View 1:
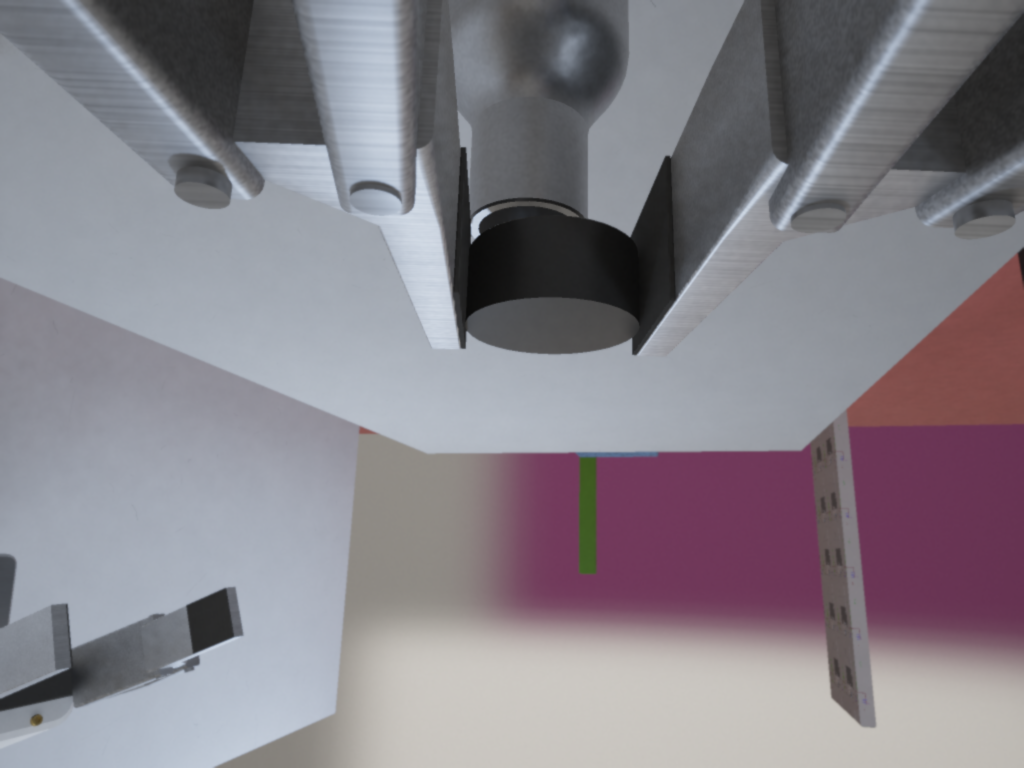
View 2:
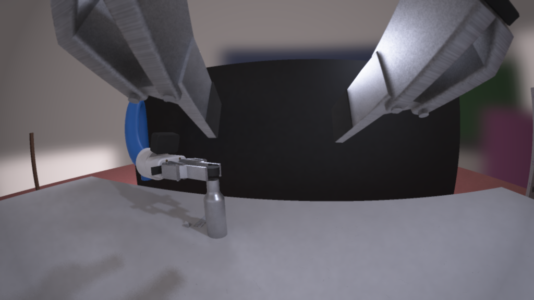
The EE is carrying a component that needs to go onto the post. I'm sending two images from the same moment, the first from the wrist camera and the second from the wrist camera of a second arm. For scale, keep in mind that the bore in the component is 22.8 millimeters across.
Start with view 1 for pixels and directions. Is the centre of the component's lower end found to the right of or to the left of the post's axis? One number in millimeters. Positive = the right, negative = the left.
4
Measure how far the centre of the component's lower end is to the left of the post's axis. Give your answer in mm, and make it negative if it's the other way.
-4
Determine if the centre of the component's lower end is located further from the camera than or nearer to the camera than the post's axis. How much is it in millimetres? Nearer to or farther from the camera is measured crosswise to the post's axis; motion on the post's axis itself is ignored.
5 mm nearer
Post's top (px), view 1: [527, 230]
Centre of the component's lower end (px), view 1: [552, 255]
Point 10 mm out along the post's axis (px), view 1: [526, 283]
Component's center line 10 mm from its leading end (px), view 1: [551, 312]
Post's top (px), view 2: [212, 179]
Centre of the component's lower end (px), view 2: [211, 174]
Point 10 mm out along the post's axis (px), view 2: [212, 173]
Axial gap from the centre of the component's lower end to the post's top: 7 mm
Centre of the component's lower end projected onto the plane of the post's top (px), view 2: [211, 178]
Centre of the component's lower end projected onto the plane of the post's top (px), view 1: [553, 217]
